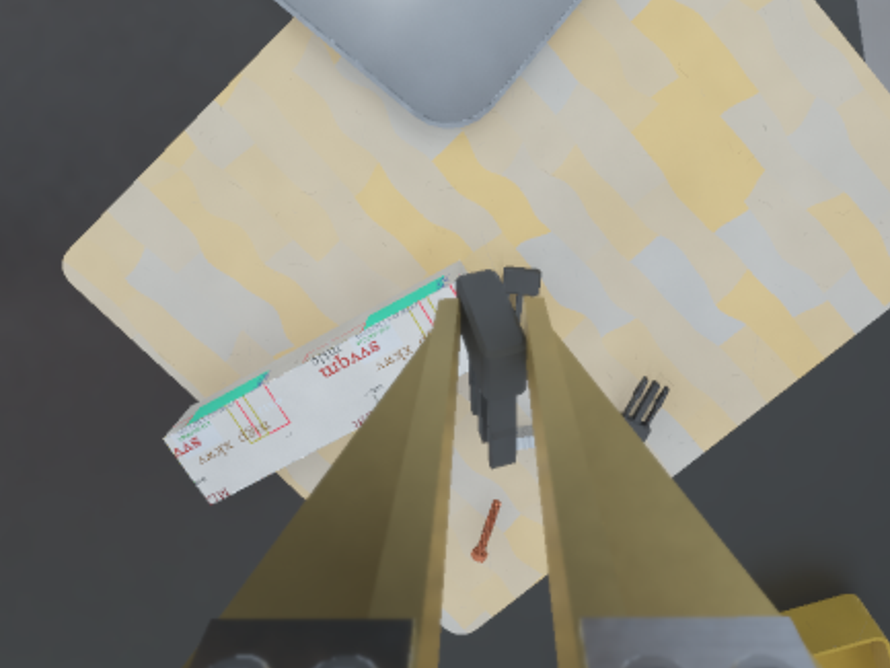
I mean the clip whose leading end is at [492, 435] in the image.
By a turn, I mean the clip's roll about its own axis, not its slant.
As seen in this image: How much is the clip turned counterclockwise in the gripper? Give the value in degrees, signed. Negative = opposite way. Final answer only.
16
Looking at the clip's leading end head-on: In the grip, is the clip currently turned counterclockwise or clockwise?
clockwise
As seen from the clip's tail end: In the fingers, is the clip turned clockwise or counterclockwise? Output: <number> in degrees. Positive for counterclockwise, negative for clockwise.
16
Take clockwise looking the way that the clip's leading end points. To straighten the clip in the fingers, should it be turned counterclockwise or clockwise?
clockwise
